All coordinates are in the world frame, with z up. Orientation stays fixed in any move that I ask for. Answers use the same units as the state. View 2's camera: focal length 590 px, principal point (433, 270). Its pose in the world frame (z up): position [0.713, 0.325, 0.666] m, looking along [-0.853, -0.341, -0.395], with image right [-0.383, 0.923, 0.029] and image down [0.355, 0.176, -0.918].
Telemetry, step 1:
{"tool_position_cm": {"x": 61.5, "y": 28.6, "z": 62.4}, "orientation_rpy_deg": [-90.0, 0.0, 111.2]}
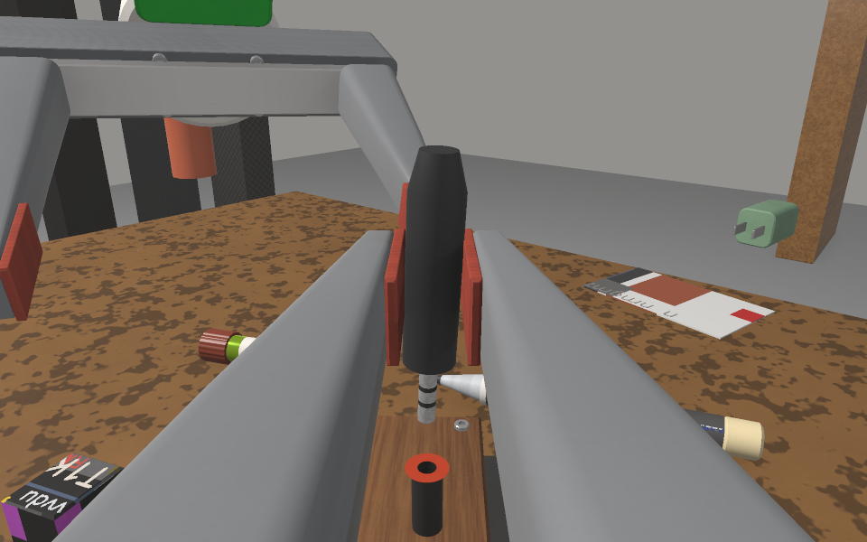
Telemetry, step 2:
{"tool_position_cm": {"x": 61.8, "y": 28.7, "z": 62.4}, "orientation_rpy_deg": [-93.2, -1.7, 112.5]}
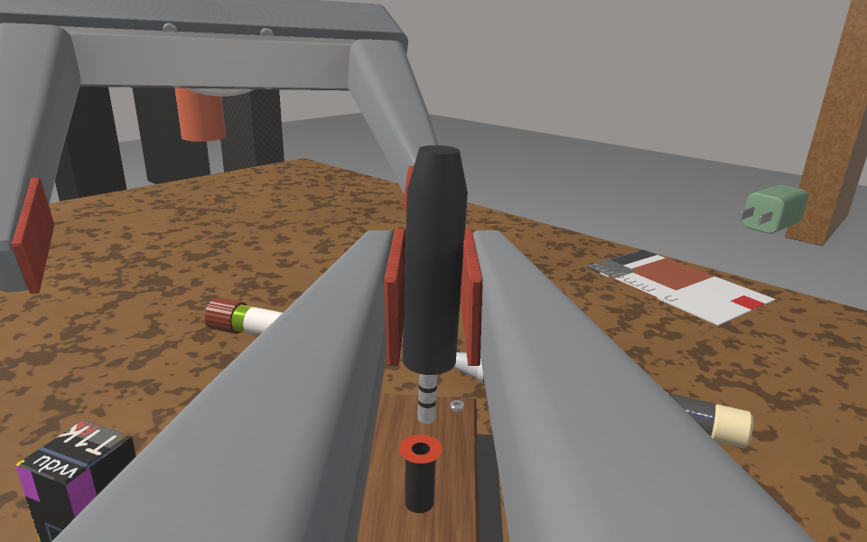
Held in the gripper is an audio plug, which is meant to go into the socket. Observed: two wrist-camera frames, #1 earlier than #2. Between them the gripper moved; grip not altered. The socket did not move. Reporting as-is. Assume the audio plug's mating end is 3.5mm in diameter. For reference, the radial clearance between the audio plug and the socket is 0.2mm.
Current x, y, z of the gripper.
{"x": 61.8, "y": 28.7, "z": 62.4}

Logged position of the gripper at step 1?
{"x": 61.5, "y": 28.6, "z": 62.4}

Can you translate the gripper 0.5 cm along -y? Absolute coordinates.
{"x": 61.8, "y": 28.2, "z": 62.4}
